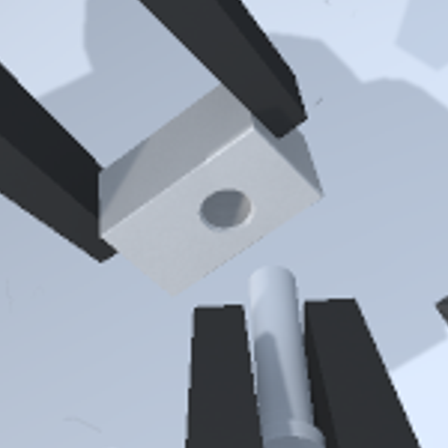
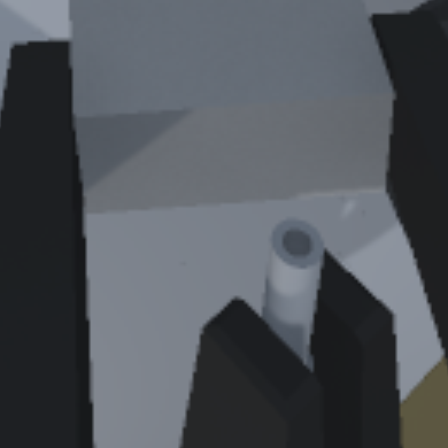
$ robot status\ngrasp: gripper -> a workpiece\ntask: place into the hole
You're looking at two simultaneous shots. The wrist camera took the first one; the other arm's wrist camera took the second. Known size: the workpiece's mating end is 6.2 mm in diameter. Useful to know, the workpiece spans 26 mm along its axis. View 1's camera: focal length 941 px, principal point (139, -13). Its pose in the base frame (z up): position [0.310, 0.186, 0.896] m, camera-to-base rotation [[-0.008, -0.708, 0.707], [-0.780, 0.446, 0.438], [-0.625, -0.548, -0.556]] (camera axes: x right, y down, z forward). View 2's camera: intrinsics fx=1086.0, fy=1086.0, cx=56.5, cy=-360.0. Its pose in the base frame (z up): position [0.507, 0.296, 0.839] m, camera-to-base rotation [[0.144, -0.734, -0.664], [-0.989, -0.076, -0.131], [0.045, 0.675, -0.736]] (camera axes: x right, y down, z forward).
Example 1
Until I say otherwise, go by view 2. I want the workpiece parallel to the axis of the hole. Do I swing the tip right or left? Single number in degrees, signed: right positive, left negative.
-4.0
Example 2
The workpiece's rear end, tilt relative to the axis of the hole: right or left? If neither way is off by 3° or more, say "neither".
left
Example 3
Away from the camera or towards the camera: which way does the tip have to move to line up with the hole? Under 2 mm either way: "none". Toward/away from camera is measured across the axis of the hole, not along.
none
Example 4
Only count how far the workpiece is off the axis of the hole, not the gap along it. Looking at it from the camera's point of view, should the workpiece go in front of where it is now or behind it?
behind
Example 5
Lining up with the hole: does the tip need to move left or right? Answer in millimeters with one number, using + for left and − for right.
6.3
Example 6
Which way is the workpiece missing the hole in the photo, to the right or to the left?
It's missing it to the right.
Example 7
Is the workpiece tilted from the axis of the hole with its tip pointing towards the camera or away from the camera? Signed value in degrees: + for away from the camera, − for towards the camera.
4.1
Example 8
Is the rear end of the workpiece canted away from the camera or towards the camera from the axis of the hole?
towards
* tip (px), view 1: (272, 282)
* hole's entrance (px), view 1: (227, 211)
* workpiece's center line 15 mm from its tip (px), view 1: (281, 375)
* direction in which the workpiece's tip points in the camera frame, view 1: [0.05, -0.47, 0.88]
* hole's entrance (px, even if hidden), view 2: (243, 119)
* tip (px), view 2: (297, 243)
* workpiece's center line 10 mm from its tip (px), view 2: (290, 294)
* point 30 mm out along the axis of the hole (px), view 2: (245, 271)
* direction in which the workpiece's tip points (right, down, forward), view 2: [-0.01, -0.89, -0.45]
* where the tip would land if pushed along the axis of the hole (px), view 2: (300, 132)
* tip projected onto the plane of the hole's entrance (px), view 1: (248, 182)
